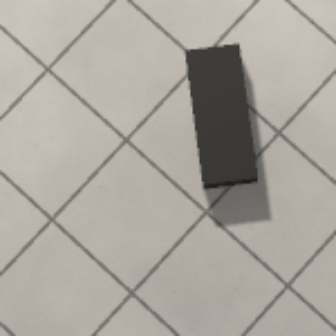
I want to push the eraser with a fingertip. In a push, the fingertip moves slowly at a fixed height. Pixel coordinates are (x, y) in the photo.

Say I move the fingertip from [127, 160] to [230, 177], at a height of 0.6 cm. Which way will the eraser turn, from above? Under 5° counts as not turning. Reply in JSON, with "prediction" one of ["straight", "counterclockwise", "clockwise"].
{"prediction": "counterclockwise"}
